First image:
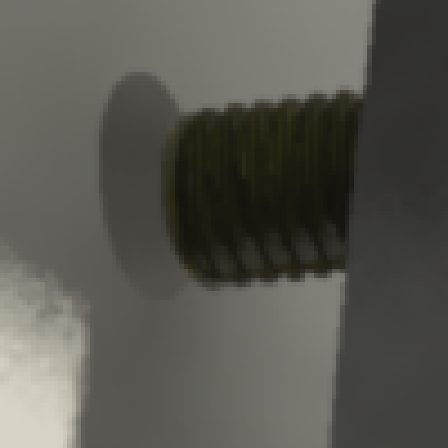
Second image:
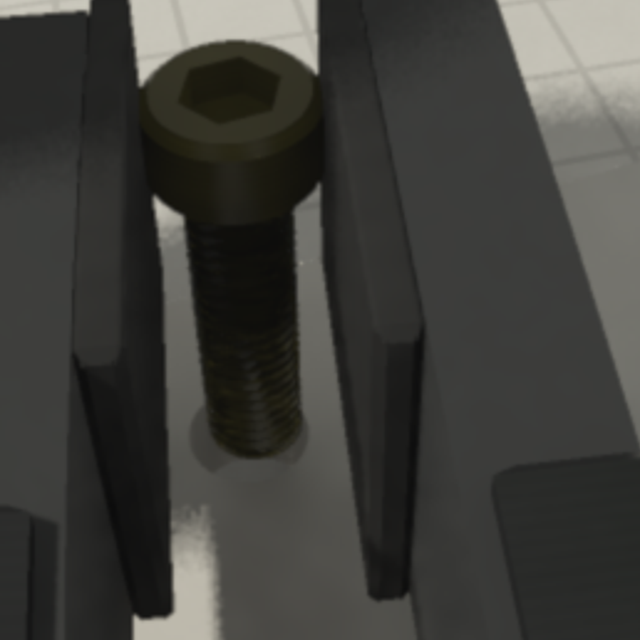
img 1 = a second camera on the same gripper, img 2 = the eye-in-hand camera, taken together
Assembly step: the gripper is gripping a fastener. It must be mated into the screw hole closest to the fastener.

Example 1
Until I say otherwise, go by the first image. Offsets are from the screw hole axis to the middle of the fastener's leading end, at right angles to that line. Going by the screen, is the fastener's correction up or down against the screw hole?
The correction is up on the screen.
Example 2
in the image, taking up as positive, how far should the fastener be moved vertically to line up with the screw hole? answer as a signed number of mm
+1 mm
